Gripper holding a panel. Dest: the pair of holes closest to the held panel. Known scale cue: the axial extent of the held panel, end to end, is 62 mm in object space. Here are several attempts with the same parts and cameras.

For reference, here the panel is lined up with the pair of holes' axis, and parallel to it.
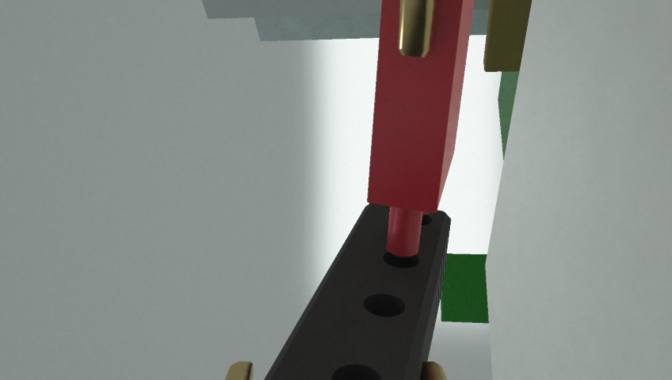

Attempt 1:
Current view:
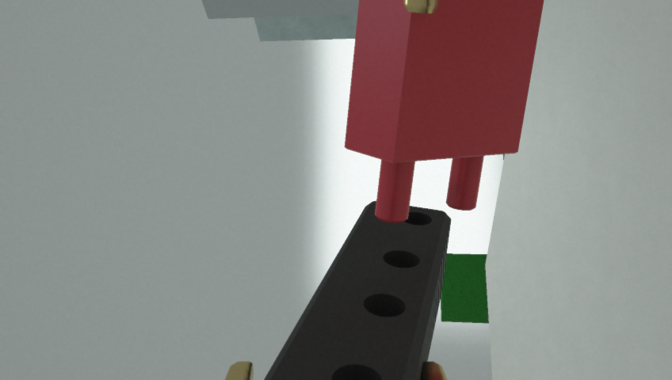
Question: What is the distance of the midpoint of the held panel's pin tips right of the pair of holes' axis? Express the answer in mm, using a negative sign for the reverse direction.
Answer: 3.6
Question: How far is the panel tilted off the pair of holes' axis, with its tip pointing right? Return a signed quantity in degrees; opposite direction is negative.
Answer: -1
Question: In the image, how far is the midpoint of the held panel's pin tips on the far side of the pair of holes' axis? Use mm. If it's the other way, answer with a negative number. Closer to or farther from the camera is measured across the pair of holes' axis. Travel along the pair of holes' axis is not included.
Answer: -6.8

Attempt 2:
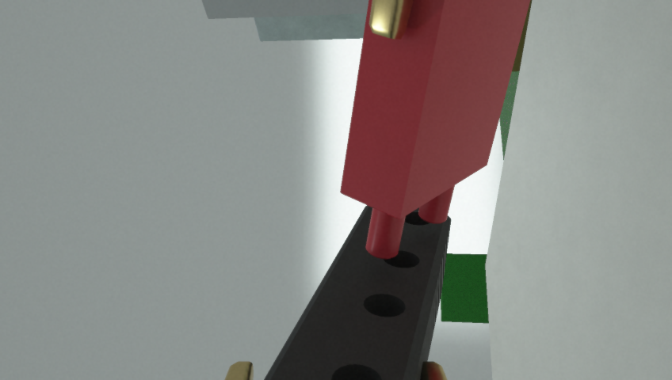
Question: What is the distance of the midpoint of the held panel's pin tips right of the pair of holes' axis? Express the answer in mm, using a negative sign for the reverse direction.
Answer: -0.3
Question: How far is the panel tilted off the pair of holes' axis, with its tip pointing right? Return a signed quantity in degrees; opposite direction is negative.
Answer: -5
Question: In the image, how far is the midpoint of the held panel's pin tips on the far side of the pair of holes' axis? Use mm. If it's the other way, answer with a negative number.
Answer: -5.7

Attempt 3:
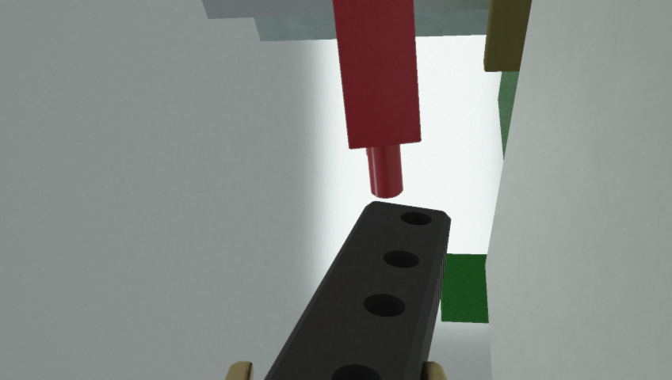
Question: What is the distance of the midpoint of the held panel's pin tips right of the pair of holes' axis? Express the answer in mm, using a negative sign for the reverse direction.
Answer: -7.6
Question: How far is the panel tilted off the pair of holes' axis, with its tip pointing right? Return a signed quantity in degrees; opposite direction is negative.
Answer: 9
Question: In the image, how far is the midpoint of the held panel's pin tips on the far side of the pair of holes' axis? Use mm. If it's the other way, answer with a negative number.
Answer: 1.5

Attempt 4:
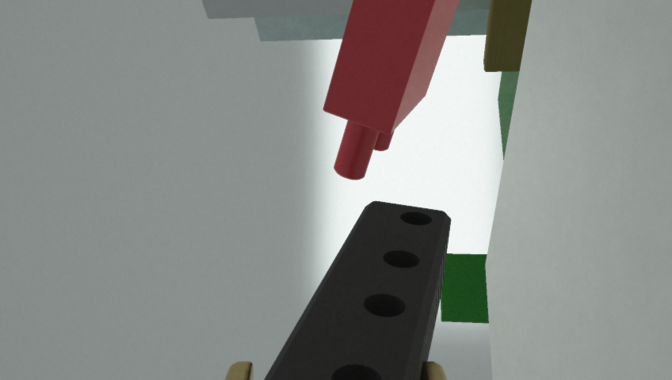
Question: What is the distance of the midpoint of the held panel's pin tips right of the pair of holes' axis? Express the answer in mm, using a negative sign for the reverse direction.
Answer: -12.8
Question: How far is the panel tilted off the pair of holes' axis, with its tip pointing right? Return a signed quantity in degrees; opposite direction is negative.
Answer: -13
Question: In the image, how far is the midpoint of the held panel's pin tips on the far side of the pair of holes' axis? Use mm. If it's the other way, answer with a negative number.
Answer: 1.4

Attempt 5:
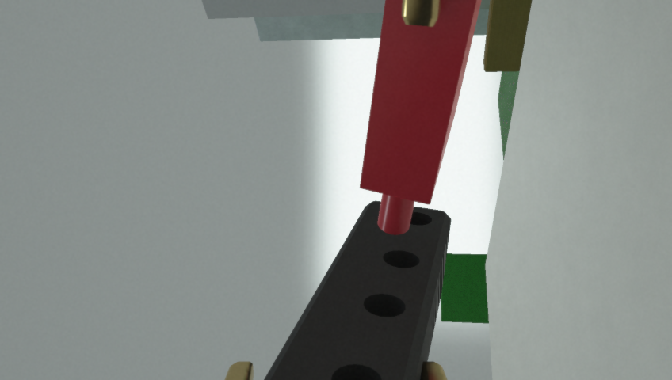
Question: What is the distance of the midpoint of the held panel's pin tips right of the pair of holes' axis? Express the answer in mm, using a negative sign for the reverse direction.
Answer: -2.5
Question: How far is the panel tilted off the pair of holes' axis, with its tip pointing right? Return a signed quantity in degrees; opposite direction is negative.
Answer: -4
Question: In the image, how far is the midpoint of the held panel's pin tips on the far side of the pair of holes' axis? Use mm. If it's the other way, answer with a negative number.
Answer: 0.4

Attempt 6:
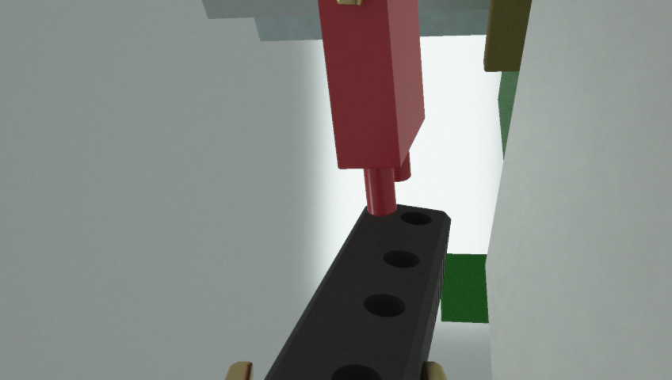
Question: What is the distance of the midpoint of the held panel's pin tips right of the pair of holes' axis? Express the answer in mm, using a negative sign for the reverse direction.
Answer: -5.6
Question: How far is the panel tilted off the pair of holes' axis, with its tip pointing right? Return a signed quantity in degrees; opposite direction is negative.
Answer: 10
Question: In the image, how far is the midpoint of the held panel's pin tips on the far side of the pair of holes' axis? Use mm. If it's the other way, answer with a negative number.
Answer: 13.2

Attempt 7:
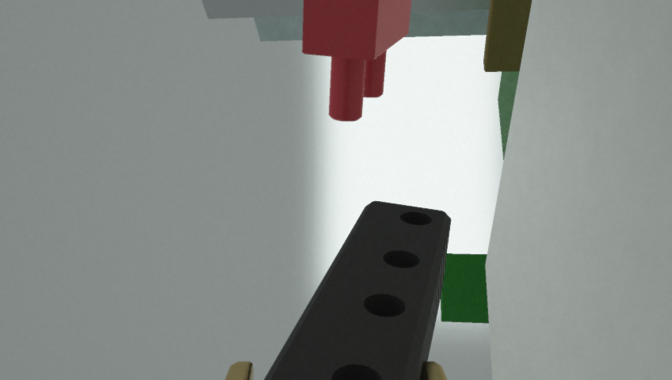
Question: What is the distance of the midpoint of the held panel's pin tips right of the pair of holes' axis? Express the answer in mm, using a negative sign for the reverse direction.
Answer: -14.7
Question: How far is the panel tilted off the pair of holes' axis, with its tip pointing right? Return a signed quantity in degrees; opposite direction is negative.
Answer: 0
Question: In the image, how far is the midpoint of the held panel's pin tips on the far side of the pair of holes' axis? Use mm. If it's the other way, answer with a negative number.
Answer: 2.9
